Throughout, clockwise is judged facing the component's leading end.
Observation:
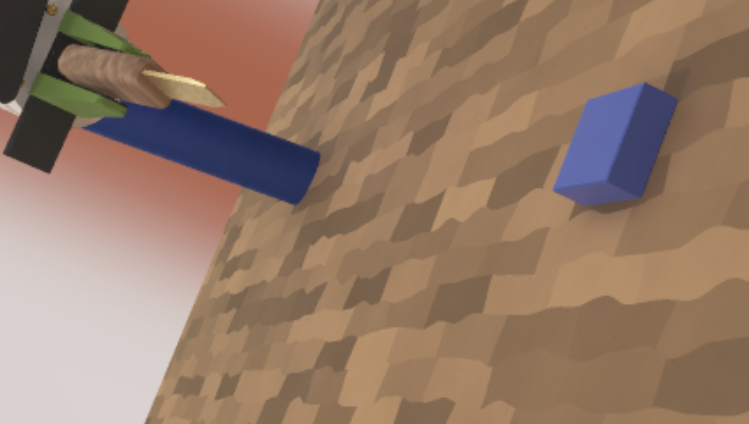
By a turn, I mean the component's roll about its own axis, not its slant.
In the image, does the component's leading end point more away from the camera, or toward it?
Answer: toward
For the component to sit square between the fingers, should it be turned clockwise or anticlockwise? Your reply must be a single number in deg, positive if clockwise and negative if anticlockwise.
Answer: -12
